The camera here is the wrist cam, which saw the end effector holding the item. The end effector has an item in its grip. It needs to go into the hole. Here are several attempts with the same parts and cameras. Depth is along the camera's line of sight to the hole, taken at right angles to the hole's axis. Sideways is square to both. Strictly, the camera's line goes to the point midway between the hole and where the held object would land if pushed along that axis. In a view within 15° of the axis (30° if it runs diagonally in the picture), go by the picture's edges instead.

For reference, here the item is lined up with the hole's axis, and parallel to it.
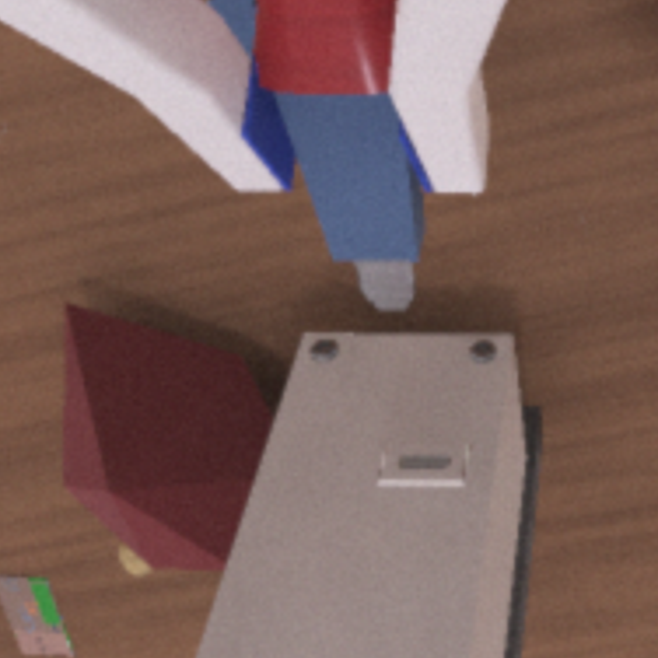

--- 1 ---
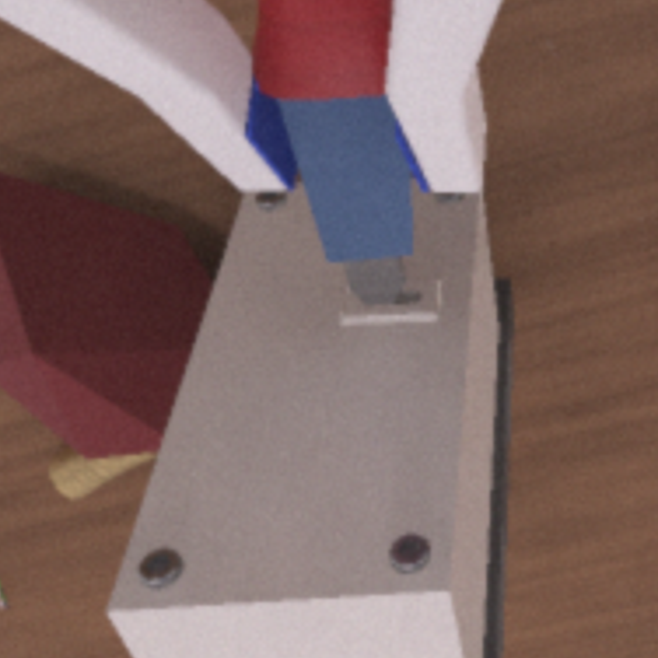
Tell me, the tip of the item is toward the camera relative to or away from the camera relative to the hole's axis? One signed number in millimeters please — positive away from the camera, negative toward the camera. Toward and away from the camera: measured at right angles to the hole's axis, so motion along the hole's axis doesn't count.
-4

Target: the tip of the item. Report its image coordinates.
(380, 302)

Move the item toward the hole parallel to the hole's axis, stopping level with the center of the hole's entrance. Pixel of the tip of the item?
(382, 314)

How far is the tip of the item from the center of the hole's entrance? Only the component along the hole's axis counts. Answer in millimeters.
3 mm

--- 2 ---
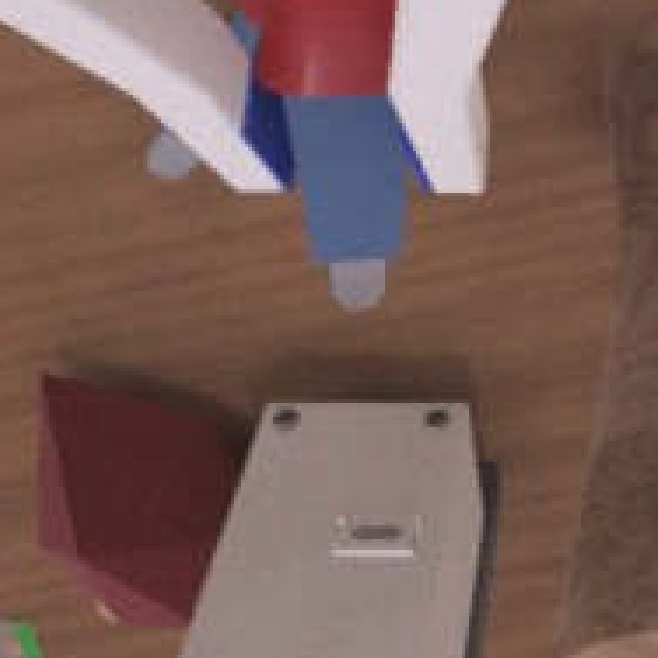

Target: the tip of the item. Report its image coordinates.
(359, 305)

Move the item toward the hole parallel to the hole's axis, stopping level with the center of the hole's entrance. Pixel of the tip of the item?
(409, 524)

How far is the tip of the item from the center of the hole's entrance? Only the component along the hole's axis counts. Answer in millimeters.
60 mm

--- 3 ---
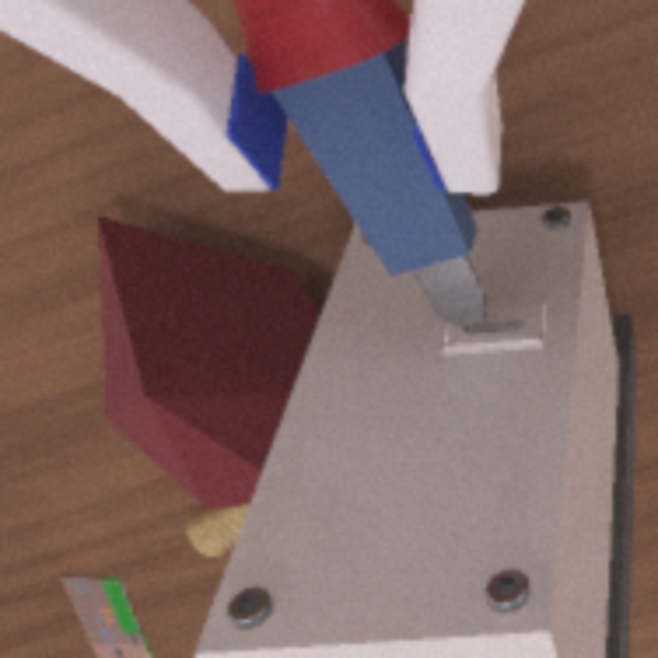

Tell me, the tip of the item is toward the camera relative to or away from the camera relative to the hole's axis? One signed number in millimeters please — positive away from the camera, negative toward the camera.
0

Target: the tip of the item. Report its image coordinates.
(470, 322)

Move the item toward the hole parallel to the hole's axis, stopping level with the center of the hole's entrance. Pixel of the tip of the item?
(473, 332)

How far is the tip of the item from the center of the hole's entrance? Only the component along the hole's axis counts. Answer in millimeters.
2 mm

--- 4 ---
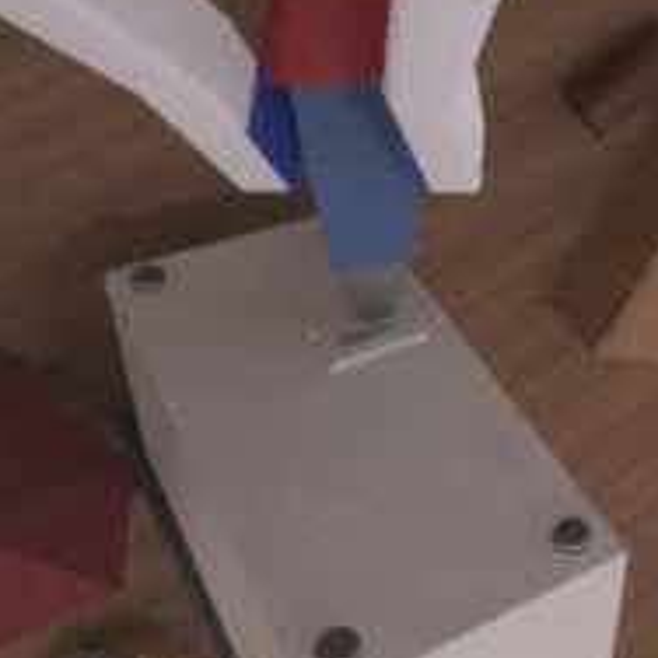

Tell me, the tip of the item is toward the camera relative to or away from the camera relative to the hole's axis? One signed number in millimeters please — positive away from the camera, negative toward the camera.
3

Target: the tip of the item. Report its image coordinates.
(378, 317)

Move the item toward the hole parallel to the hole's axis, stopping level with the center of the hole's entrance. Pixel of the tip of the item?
(378, 318)

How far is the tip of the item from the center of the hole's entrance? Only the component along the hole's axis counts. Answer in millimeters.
0 mm

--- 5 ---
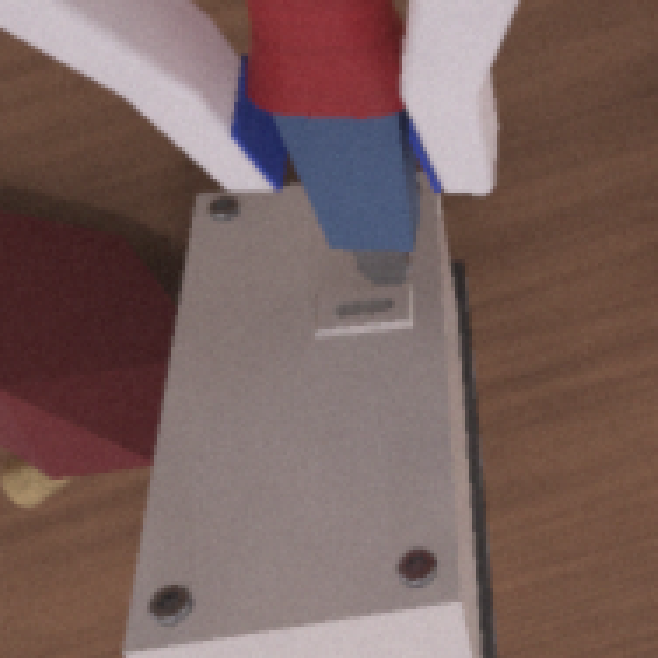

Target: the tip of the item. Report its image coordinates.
(388, 282)

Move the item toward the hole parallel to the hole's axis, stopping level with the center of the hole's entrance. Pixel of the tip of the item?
(393, 302)

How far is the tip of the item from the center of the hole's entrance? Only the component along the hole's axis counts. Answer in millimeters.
5 mm

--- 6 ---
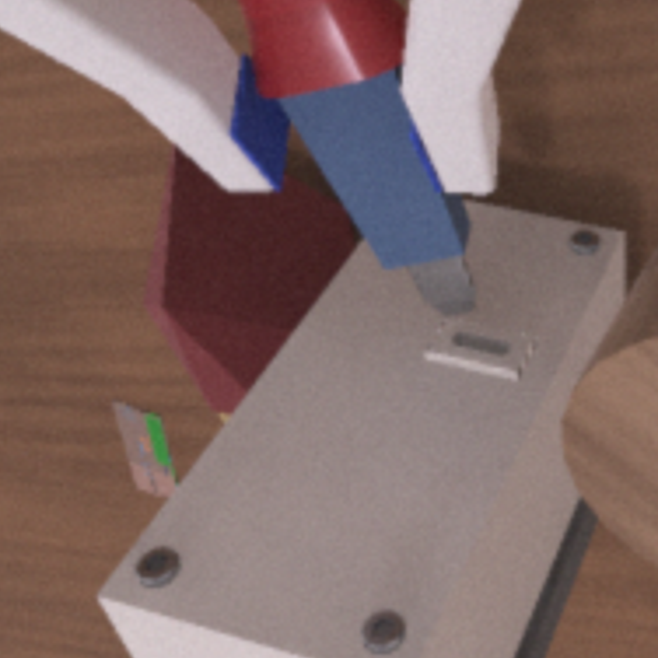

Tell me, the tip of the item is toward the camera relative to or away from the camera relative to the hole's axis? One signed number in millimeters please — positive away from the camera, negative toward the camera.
5

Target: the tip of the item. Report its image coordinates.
(458, 311)

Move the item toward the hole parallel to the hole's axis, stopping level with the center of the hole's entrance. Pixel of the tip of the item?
(461, 325)

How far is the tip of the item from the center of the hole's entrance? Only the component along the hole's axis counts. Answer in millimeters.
3 mm

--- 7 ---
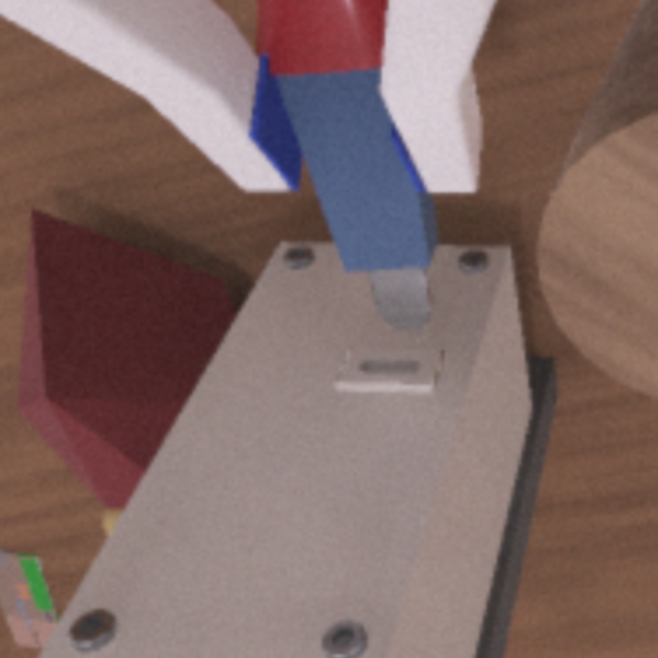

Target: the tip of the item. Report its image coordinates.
(410, 328)

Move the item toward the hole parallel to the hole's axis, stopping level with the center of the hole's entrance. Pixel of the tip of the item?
(416, 360)

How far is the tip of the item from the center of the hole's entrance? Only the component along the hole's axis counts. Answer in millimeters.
7 mm
